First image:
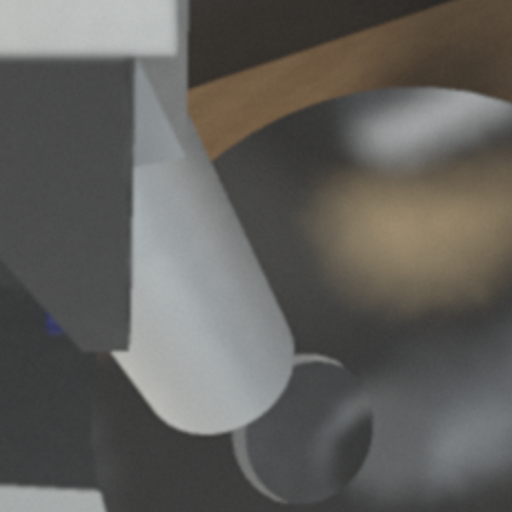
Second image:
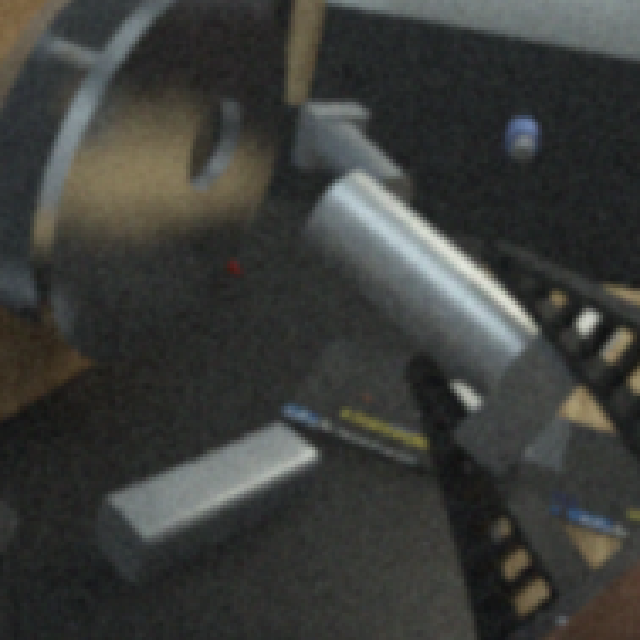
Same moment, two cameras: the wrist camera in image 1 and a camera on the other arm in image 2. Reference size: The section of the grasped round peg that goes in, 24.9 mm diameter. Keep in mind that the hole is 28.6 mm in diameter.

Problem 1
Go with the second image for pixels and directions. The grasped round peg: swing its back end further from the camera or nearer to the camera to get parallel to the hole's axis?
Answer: Further
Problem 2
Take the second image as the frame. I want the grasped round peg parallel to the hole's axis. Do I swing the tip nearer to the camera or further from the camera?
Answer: Nearer
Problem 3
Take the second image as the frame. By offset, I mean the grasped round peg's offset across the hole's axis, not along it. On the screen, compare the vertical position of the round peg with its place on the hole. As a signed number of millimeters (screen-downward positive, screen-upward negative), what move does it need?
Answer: -4 mm
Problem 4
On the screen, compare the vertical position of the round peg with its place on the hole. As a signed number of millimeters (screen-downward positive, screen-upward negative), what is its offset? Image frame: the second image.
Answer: +4 mm
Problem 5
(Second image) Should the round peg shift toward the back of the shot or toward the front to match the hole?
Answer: Toward the back
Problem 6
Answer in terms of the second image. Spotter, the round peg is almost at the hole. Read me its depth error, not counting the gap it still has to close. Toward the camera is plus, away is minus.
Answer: +1 mm
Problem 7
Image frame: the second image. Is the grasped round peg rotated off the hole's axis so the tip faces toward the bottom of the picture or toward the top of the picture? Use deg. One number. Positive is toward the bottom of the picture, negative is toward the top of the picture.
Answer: -18
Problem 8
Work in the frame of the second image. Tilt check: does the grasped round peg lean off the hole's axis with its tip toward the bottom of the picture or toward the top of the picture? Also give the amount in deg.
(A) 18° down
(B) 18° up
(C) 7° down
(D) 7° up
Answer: B
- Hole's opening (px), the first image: (301, 428)
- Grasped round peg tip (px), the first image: (217, 362)
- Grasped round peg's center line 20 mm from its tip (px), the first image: (177, 295)
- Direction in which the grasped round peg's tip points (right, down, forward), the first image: [0.29, 0.52, 0.80]
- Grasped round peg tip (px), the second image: (334, 207)
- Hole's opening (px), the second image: (215, 144)
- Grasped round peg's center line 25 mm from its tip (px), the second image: (400, 264)
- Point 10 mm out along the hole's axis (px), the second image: (243, 155)
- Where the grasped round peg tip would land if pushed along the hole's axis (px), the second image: (207, 158)
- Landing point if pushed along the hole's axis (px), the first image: (313, 407)
